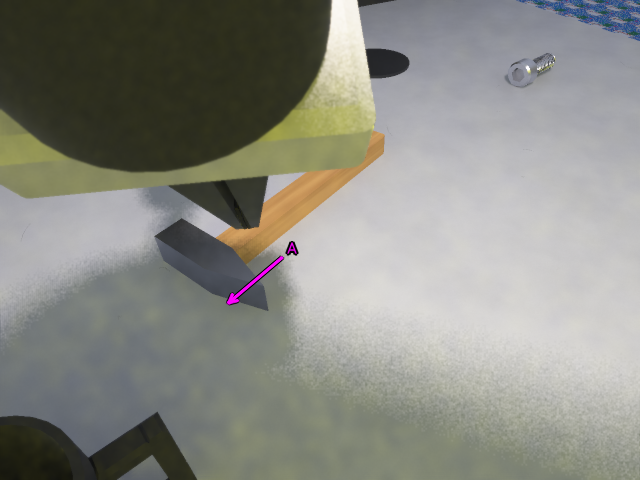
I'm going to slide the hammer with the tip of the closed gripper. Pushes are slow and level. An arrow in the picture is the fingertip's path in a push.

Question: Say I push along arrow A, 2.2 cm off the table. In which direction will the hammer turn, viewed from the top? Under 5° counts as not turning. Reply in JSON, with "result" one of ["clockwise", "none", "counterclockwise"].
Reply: {"result": "clockwise"}
